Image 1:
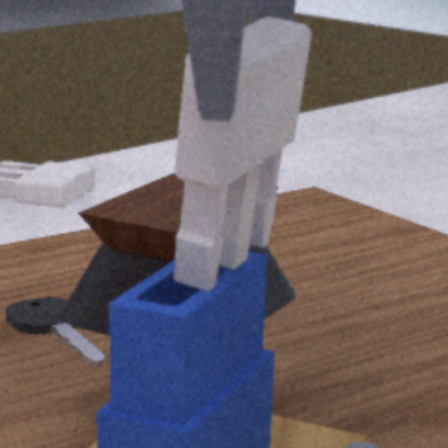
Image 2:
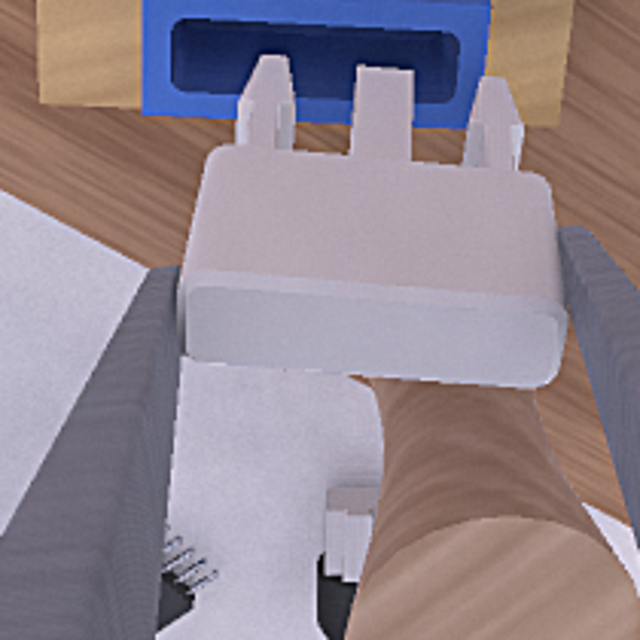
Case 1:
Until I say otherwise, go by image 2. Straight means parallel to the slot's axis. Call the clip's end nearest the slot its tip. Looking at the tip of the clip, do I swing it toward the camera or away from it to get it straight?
Away
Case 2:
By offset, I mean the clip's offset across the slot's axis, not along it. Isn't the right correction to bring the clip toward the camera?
Yes
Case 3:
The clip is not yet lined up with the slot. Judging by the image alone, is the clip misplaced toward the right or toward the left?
Toward the right
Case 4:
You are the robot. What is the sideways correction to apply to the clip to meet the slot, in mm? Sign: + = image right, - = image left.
-7.2 mm
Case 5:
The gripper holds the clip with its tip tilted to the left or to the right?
The tip is tilted to the right.
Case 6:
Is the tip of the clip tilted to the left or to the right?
The tip is tilted to the right.
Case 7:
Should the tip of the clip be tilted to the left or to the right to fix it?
The tip should be tilted to the left.
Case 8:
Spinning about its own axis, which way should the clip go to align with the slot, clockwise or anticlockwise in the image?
It should go anticlockwise.
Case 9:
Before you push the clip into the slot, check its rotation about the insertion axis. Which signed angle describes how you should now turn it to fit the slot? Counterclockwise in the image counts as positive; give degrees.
+2°
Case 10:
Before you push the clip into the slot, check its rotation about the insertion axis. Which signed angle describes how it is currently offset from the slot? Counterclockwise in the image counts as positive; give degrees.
-2°
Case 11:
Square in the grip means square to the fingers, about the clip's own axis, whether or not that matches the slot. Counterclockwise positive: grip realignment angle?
+10°
